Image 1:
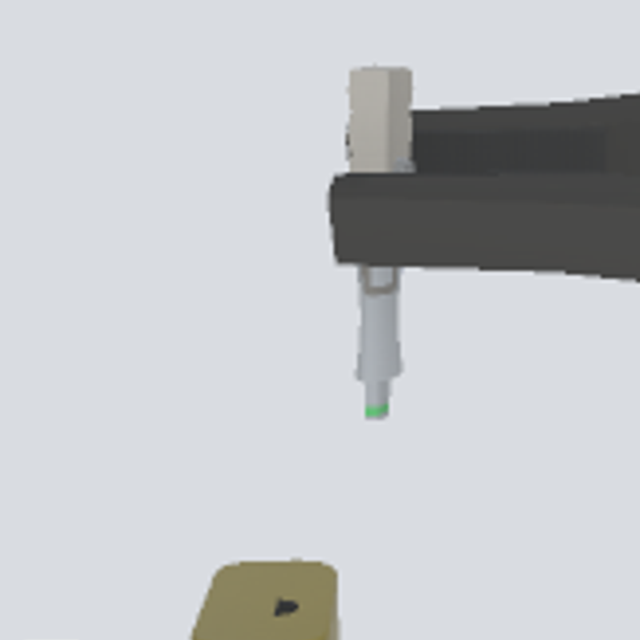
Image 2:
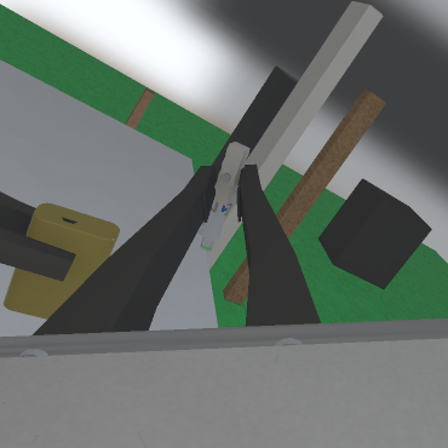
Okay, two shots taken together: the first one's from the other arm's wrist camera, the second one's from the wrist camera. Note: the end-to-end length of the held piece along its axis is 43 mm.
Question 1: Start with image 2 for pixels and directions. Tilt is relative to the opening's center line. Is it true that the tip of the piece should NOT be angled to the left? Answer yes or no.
no
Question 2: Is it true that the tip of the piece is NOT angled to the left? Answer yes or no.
yes
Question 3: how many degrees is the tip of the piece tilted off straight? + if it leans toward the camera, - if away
-2°
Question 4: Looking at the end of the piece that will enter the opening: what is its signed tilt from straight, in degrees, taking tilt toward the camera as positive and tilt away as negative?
-2°
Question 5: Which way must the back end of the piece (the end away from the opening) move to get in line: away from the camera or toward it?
Away from the camera
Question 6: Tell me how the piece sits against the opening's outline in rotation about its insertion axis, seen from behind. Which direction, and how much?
Clockwise, 29 degrees
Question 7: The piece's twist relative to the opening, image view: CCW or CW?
CW
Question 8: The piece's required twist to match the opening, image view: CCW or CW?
CCW
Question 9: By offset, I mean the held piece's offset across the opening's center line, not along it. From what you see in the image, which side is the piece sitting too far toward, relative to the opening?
The right
